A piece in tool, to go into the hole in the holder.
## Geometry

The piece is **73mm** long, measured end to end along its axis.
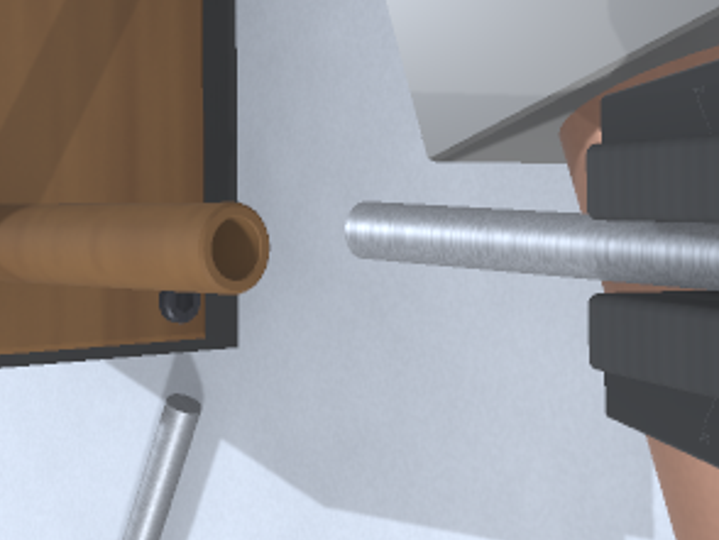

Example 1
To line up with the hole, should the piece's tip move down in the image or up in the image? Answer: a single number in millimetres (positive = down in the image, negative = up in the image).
2.0

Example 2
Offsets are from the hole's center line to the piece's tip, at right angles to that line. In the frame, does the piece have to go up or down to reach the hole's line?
It has to go down in the frame.

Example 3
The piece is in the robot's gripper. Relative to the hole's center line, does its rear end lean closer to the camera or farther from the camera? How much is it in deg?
Farther, 1°

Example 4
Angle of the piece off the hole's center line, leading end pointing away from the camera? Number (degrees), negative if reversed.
-1

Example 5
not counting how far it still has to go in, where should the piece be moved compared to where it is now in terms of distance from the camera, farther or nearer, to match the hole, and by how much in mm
nearer, 1.8 mm

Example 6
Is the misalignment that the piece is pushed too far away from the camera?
Yes

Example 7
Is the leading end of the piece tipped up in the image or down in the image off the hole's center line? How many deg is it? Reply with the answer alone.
Up, 2°

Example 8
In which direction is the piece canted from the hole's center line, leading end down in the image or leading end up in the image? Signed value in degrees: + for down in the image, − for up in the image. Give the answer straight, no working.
-2
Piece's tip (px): (365, 230)
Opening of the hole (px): (237, 248)
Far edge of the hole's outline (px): (260, 248)
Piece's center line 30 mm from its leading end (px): (624, 249)
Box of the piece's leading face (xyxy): [344, 201, 385, 258]
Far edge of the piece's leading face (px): (385, 230)
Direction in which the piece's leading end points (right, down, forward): [-0.69, -0.02, 0.73]
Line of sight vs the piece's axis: 45°
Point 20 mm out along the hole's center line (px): (374, 251)

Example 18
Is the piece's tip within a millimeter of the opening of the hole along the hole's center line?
No
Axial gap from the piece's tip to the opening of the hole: 16.9 mm
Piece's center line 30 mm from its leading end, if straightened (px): (620, 232)
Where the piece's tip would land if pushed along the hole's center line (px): (251, 228)
